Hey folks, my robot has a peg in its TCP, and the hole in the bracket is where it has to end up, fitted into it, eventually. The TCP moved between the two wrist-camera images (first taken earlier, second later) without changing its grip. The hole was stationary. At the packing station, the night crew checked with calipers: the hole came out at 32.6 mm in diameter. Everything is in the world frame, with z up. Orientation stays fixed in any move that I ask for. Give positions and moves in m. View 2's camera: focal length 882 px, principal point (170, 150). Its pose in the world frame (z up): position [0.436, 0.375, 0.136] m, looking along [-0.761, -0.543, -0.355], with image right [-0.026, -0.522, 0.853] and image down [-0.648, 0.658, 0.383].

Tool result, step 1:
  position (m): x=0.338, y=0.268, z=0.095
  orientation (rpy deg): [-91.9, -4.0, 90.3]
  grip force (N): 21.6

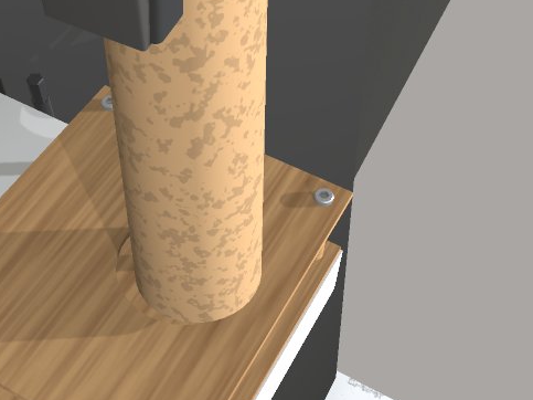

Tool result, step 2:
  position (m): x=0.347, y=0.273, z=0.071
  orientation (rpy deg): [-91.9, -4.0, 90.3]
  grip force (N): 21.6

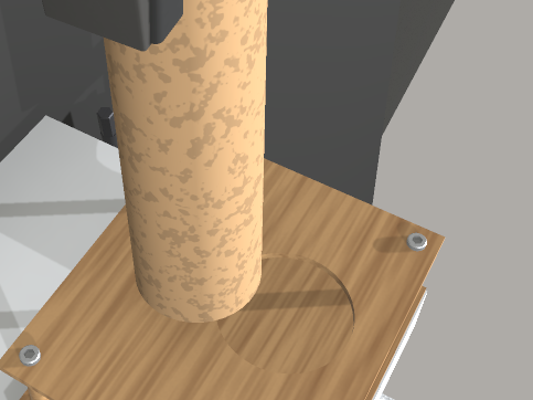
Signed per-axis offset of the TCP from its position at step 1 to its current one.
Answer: x=0.009, y=0.005, z=-0.024
